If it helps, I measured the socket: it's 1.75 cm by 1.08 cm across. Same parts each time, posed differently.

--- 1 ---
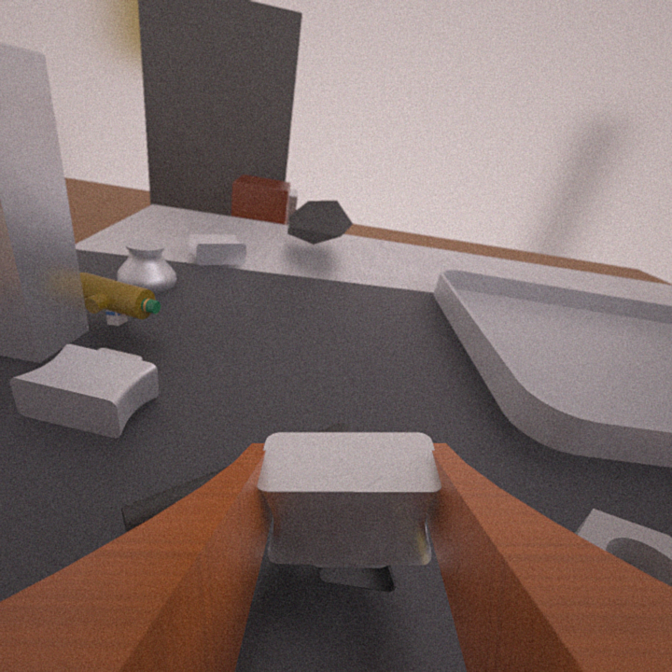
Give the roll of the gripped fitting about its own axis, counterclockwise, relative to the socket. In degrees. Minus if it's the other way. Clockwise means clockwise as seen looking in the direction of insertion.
1.6
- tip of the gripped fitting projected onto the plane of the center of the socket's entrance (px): (343, 565)

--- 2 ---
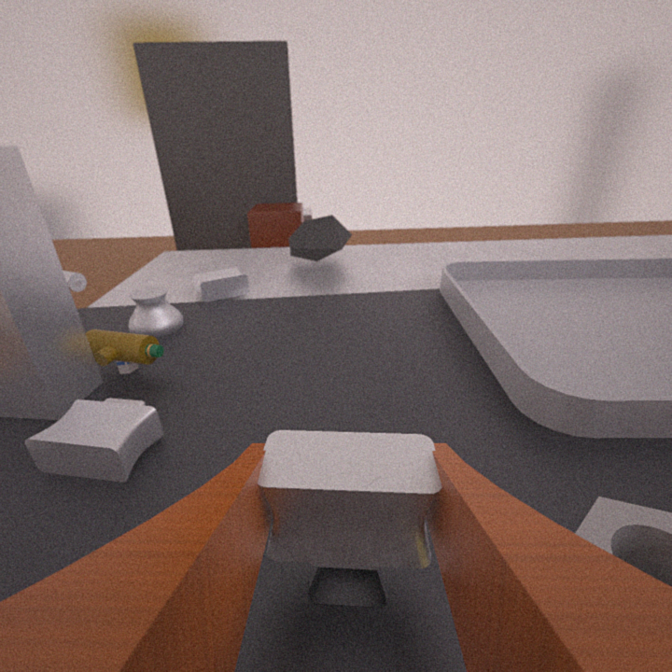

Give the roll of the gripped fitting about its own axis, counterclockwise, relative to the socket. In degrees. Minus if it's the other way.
0.0

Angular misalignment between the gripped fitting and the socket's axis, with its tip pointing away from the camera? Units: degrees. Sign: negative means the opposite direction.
0.0
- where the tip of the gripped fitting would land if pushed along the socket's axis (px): (349, 577)

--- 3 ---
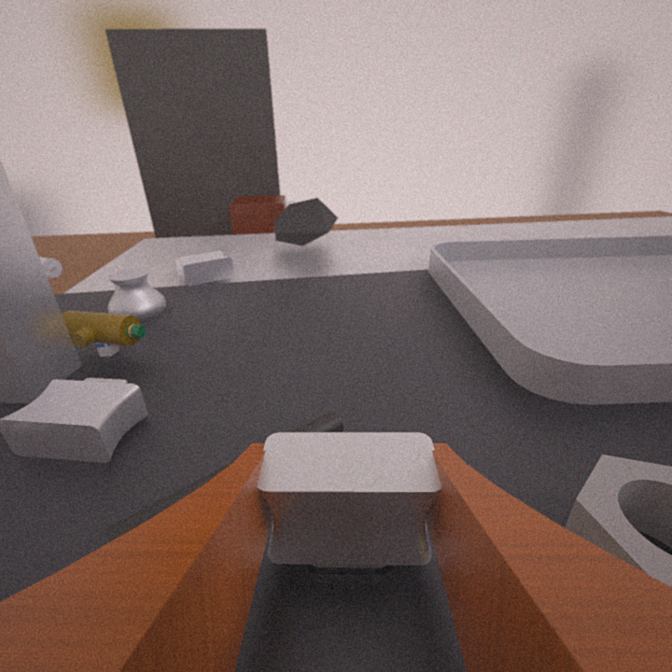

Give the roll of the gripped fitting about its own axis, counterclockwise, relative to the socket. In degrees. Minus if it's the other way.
0.0

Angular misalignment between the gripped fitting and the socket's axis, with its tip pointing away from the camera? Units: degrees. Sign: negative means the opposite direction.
0.0
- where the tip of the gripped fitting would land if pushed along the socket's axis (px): (349, 547)

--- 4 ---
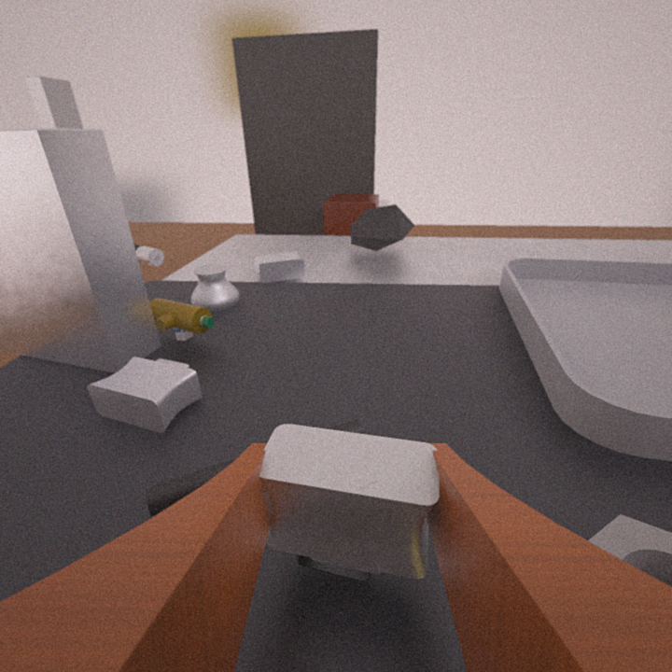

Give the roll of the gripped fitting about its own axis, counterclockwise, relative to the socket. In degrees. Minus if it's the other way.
2.6

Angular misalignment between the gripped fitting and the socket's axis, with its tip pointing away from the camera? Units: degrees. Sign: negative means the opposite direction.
0.0
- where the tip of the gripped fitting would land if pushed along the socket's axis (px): (348, 566)

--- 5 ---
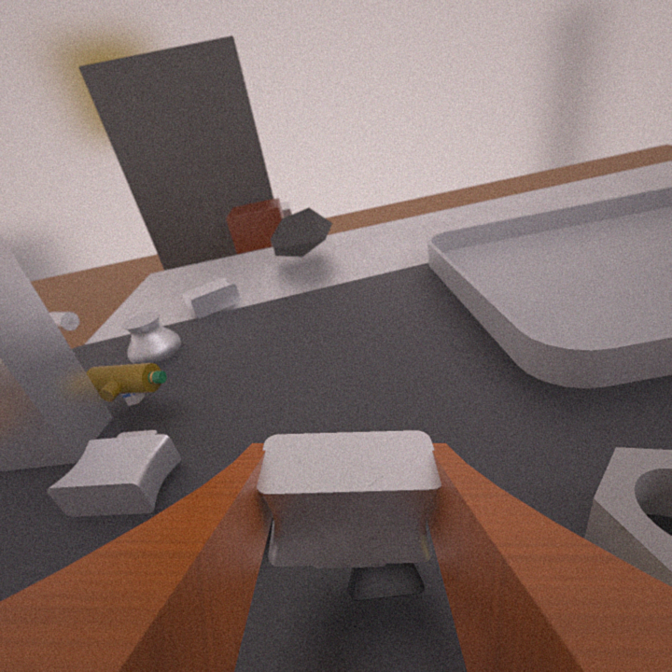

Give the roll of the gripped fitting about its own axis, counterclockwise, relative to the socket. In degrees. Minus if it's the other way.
0.3

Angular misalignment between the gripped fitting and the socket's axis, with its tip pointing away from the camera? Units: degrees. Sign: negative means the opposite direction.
0.0
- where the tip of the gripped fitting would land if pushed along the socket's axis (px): (357, 576)

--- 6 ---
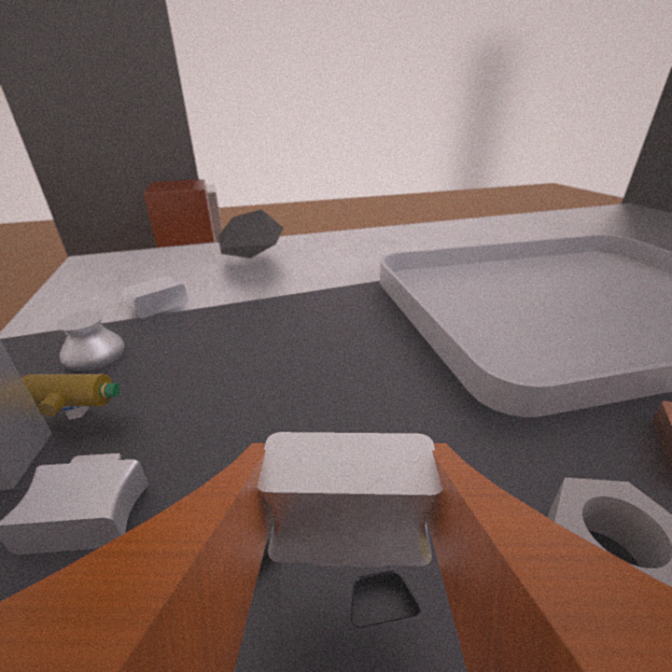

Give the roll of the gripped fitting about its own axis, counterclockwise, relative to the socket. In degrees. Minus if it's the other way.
-12.2

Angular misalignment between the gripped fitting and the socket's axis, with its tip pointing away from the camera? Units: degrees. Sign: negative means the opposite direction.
-2.1
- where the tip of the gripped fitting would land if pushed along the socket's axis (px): (348, 600)

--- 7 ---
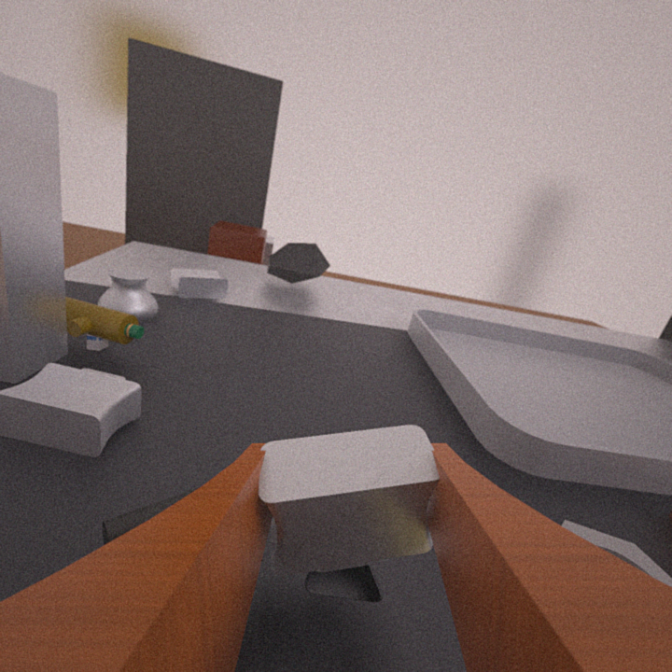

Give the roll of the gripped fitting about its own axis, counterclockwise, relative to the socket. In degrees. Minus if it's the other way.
8.5

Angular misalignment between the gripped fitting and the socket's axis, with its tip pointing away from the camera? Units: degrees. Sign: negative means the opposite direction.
10.7
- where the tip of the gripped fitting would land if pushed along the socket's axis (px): (339, 578)

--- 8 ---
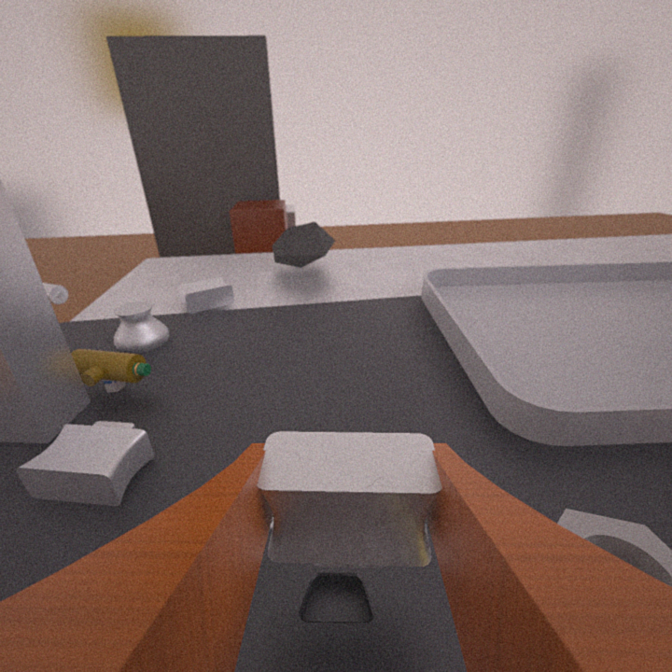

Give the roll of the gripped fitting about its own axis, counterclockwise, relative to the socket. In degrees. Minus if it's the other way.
-1.0

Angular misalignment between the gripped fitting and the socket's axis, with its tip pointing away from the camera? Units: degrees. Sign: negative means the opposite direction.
0.0
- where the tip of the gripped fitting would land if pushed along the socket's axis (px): (349, 598)
